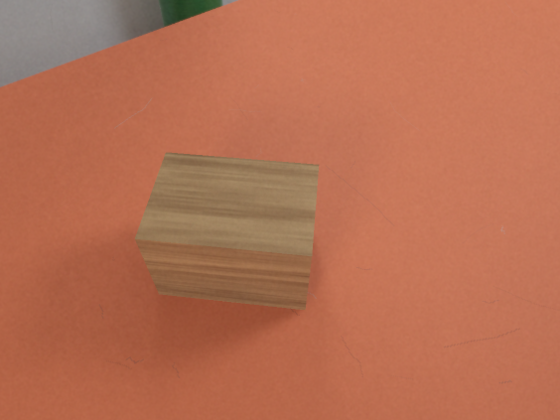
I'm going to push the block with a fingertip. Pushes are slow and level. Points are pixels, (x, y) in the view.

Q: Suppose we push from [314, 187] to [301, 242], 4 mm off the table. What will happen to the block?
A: It slides, and turns clockwise by about 20° (seen from above).

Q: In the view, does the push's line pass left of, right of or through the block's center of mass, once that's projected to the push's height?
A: Right of it

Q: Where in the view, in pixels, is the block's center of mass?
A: [236, 231]

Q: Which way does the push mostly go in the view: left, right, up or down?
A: down
